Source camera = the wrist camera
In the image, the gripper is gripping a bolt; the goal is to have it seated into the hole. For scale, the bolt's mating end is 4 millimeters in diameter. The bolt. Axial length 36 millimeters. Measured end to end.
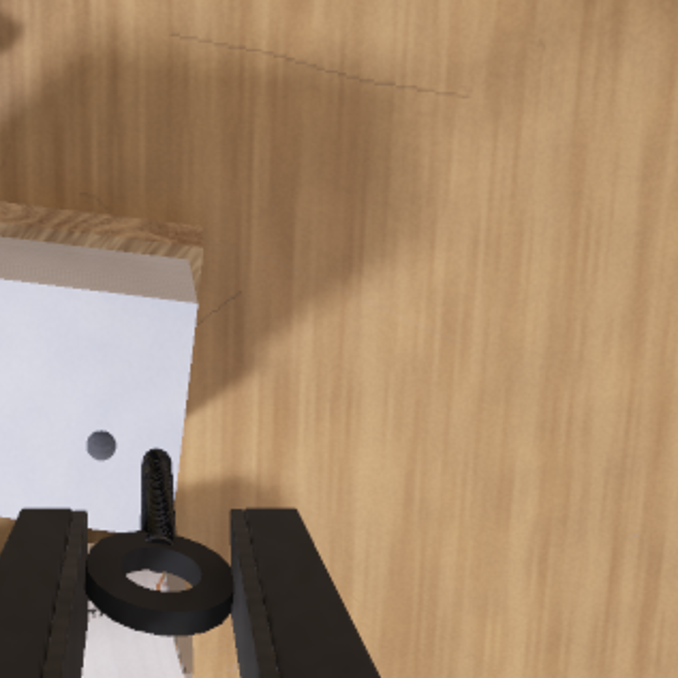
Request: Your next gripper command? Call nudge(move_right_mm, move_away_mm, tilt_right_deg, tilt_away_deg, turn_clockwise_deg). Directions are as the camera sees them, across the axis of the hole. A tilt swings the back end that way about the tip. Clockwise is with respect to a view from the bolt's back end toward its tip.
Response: nudge(-7.7, 3.5, 0, 0, 0)
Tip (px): (156, 462)
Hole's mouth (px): (101, 445)
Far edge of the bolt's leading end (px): (155, 477)
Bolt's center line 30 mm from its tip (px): (159, 588)
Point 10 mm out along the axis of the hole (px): (97, 474)
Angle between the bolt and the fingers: 0 deg
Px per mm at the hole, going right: 6.9
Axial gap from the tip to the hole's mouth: 13.2 mm
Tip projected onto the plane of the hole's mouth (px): (156, 425)
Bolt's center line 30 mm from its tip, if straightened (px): (158, 588)
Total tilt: 0 deg
